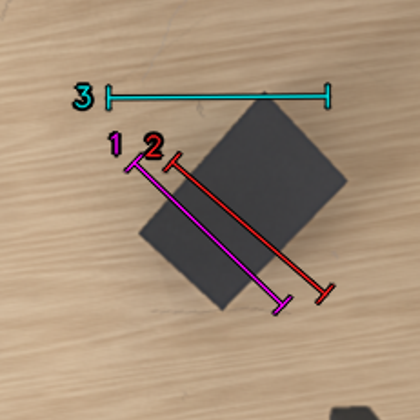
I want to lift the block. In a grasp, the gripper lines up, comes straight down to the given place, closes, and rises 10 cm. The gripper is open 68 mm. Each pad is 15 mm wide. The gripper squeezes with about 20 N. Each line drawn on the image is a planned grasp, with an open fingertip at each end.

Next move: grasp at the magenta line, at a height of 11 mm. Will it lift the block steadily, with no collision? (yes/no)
yes
